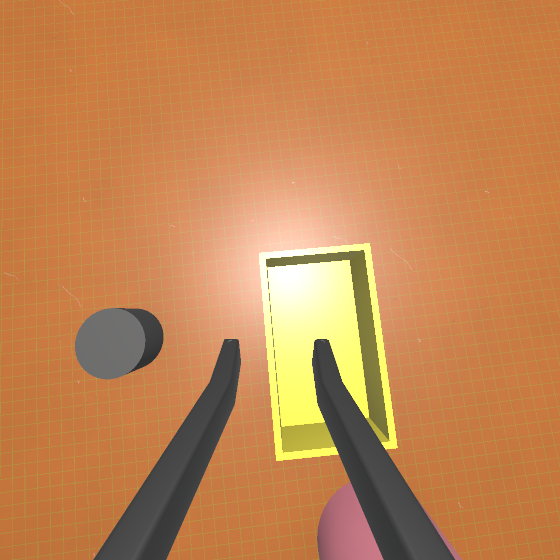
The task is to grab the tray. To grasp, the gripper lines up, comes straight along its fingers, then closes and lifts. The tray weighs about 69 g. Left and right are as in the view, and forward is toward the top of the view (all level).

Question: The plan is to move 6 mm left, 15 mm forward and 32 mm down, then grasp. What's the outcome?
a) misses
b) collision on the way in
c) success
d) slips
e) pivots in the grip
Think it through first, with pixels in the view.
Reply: Open fingertips: [237, 320] and [296, 320]
Their height above the table: 28 mm
Way in: clear.
The fingers overlap it by 20 mm from their tips.
Width at the pads: 5 mm
Once gripped, the pads press on it head-on.
Weight: about 69 g
Center of mass: [319, 341]
The pads can hold that.
Answer: c
